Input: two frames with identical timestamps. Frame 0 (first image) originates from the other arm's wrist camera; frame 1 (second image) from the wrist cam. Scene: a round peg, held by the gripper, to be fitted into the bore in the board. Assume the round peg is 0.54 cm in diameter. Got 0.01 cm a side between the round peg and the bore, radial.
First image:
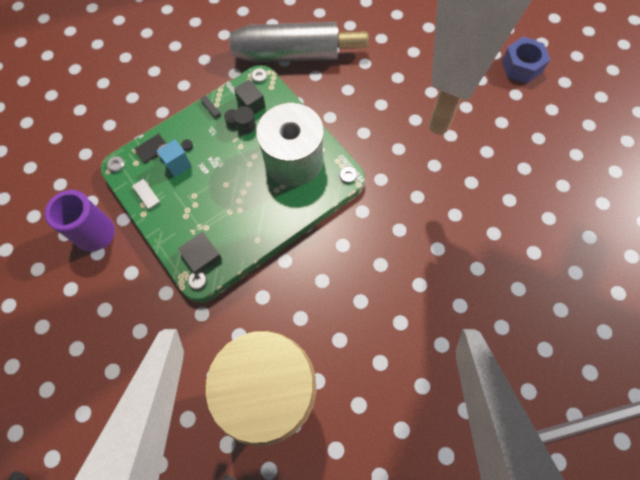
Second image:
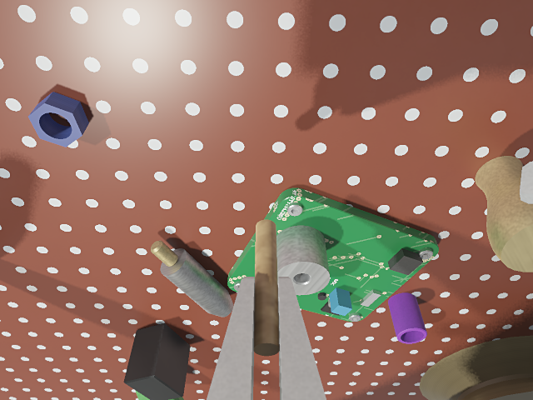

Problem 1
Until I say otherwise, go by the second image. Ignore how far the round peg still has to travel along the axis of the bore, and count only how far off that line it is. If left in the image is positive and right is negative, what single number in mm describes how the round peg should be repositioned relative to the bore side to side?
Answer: -10.1 mm

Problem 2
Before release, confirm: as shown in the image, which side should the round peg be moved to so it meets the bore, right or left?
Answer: Right

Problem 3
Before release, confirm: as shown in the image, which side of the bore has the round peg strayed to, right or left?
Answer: Left

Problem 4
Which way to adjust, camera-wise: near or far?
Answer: Far.
